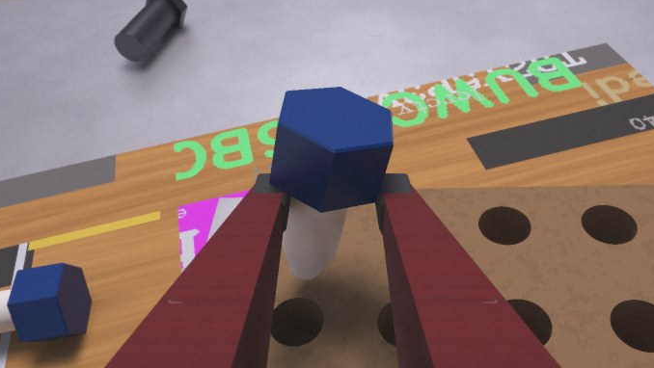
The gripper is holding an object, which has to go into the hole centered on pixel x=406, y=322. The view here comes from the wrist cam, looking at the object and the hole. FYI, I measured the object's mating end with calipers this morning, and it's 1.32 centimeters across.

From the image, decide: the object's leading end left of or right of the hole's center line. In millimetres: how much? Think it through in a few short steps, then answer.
Leading end at (304, 268), hole at (406, 322)
Gap along the axis ≈ 6.4 mm
Pushed straight in, it lands at (308, 283)
Its miss has a component of 91.5 px left
Scale that way ≈ 4.11 px/mm
Offset = 91.5 / 4.11 = 22.3 mm
=> Left, 22.3 mm

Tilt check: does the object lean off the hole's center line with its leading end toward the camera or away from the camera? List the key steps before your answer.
If it were straight, the object would be seen about 37° from end-on
It's seen about 45° from end-on
Its rear end leans 45 - 37 = 8° away from the camera, so its leading end points toward the camera
=> Toward

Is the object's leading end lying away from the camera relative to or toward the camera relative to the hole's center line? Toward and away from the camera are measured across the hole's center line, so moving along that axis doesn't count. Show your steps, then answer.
Leading end at (304, 268), hole at (406, 322)
Gap along the axis ≈ 6.4 mm
Pushed straight in, it lands at (308, 283)
Its miss has a component of 51.0 px away from the camera
Scale that way ≈ 3.5 px/mm
Offset = 51.0 / 3.5 = 14.6 mm
=> Away

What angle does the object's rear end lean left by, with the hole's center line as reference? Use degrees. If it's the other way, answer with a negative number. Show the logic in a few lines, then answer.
Leading end at (304, 268)
30 mm back along its center line: (326, 170)
If it were straight, that would be at (284, 182)
The difference has a component of 41.6 px right
At about 4.78 px/mm, that's 41.6 / 4.78 = 8.7 mm
Its rear end leans asin(8.7 / 30) = 17° that way, so its leading end points left
=> -17
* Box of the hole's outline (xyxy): [377, 298, 434, 348]
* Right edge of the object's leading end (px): (319, 269)
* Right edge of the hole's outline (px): (434, 318)
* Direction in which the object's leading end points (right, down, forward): [-0.18, 0.77, 0.61]
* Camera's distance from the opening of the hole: 13.8 cm
